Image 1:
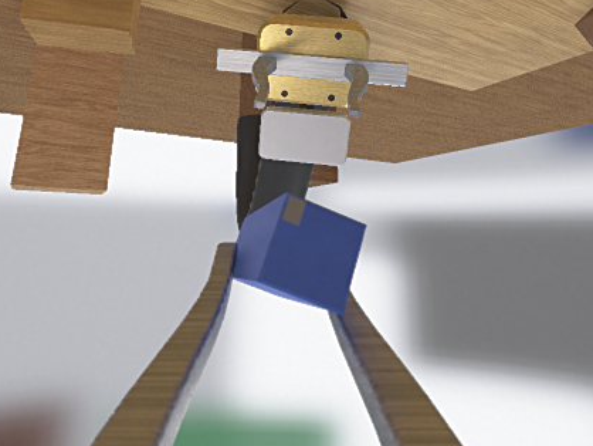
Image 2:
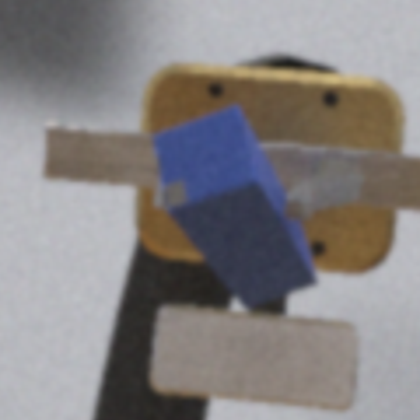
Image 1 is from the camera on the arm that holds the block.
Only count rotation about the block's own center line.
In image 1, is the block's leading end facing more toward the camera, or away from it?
Away
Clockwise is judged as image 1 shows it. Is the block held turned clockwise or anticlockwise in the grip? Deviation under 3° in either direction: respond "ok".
Clockwise
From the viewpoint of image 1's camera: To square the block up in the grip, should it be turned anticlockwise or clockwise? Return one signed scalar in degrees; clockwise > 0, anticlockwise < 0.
-19.9
